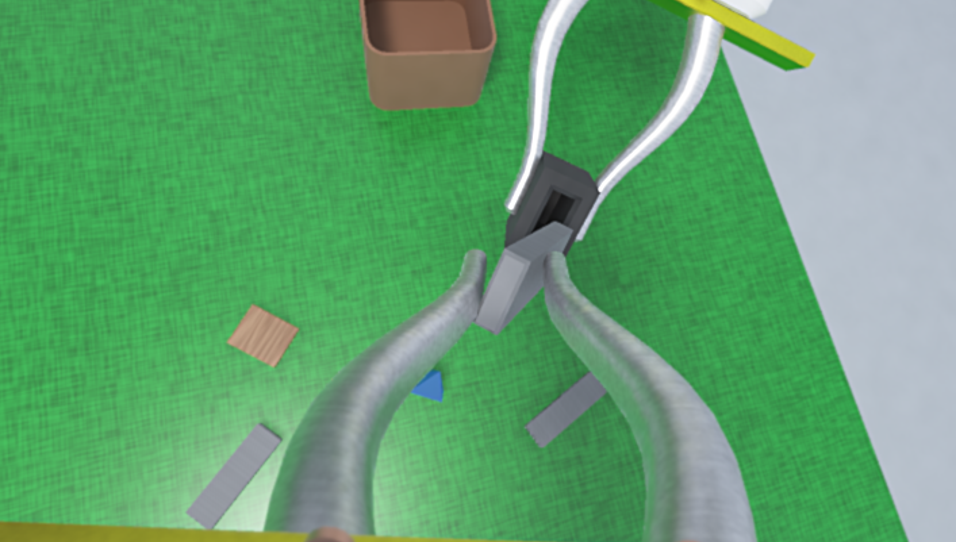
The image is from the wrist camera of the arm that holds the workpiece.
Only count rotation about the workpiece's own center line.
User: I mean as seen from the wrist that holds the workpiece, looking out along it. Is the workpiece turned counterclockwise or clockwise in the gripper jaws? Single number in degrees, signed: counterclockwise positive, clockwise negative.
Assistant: -23.1

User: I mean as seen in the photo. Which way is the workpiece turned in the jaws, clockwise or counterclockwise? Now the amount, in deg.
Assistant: clockwise, 23.1 degrees

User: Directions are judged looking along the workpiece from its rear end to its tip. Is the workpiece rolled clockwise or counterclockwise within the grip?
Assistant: clockwise

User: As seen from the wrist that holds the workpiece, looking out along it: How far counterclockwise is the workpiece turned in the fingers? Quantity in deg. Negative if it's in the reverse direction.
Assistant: -23.1
